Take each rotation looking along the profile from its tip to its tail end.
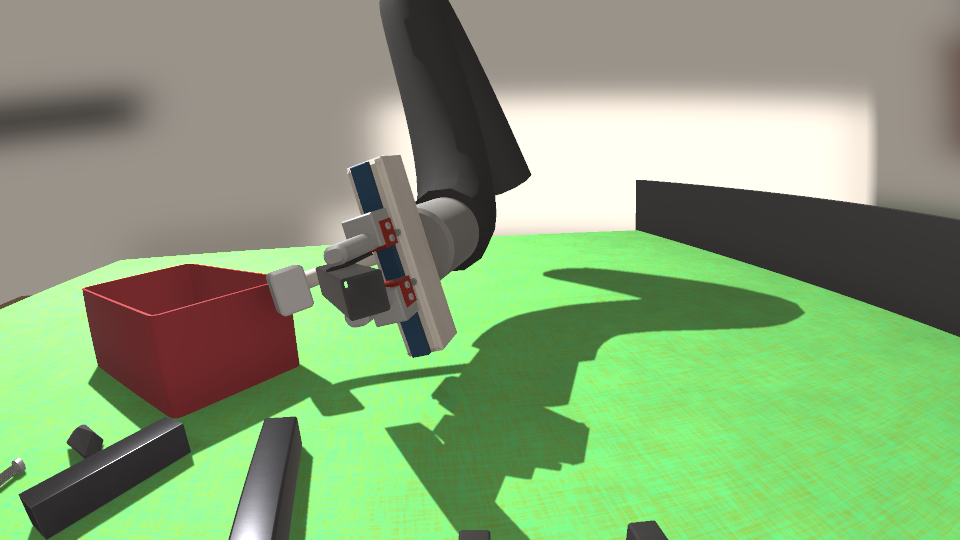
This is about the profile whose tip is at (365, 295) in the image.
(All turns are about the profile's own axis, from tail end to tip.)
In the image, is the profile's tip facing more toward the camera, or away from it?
Toward
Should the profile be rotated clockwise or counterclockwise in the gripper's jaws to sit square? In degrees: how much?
5° counterclockwise
